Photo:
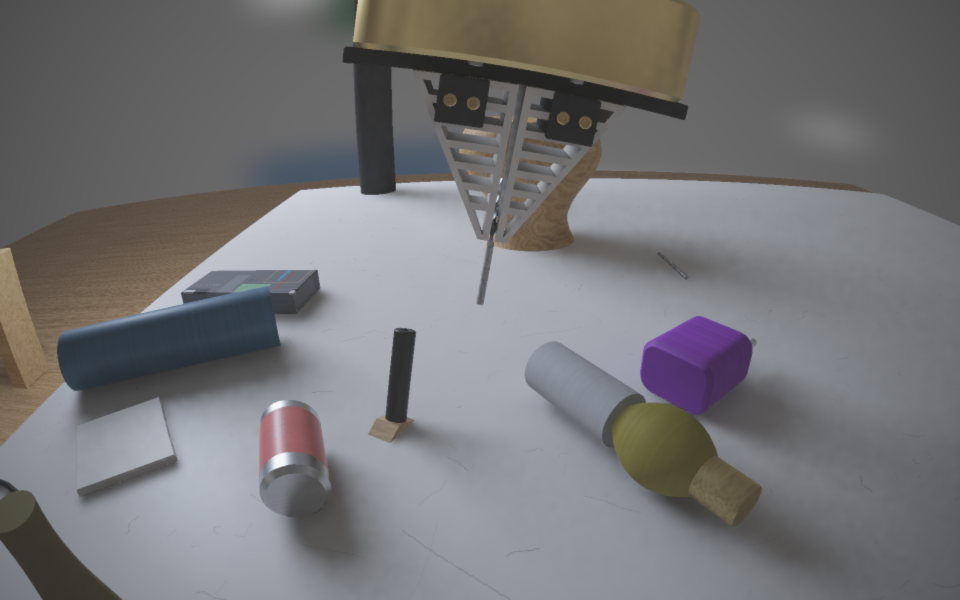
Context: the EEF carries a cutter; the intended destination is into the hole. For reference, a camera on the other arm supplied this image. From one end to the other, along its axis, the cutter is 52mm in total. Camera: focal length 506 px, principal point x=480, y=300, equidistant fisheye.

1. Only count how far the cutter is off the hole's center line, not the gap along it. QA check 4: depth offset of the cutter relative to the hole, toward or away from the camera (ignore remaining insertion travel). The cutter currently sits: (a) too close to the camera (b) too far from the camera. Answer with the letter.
b
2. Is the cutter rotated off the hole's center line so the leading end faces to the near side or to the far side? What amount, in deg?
Near side, 8 deg
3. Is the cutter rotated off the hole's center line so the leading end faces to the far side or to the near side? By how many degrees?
Near side, 8 deg
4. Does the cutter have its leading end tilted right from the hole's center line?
No
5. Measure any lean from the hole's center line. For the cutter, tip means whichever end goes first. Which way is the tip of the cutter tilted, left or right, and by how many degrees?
Left, 3 degrees
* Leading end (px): x=479, y=305
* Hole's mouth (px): x=405, y=329
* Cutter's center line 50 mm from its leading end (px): x=501, y=183
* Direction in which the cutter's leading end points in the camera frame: [-0.17, 0.98, -0.03]
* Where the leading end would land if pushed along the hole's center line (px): x=475, y=333
